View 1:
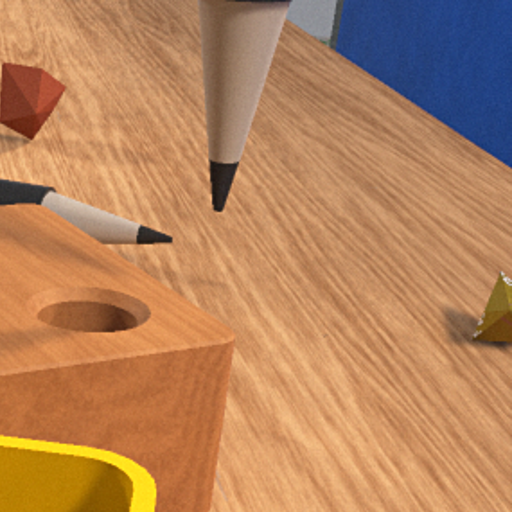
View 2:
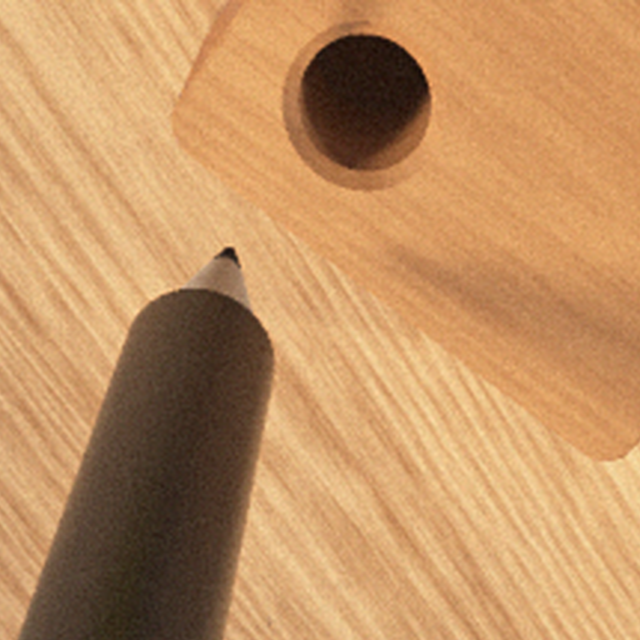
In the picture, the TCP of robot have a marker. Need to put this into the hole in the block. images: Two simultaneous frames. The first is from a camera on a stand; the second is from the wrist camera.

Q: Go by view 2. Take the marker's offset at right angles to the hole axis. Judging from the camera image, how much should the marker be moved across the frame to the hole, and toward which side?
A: 12.2 mm toward the right

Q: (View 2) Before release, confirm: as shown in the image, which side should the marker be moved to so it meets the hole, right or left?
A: Right

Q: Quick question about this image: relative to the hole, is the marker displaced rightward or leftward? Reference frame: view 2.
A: It's displaced leftward.

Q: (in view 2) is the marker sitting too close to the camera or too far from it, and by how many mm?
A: too far from the camera, 16.9 mm

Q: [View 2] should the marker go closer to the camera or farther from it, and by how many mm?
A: closer to the camera, 16.9 mm
